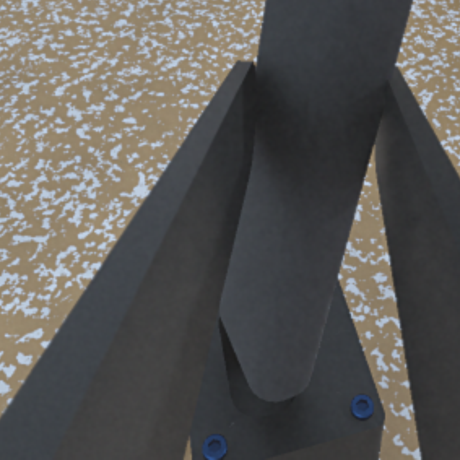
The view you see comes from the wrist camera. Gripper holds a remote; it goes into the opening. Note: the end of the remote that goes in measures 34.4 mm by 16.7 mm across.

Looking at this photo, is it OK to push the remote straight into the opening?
No. Swing the remote's tail end 8° left, pivoting on its lower end. Roll it 11° clockwise, as seen from its tail end. Move the remote 2 mm left and 3 mm farther from the camera. Then guide it straight in.
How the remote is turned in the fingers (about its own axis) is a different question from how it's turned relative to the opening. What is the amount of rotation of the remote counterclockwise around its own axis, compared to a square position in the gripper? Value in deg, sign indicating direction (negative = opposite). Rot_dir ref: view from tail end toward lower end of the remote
28
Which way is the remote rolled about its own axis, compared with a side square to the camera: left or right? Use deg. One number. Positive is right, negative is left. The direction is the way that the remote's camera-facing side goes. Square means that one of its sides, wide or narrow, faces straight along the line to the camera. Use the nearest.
33
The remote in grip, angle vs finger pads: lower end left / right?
Left
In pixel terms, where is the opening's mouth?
(256, 352)
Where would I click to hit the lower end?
(263, 341)
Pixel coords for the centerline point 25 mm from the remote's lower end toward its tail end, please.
(276, 278)
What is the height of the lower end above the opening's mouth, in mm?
10
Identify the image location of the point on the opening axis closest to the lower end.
(256, 331)
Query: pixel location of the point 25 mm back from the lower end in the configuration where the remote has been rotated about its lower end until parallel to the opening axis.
(262, 281)
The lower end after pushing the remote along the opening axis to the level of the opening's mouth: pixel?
(263, 362)
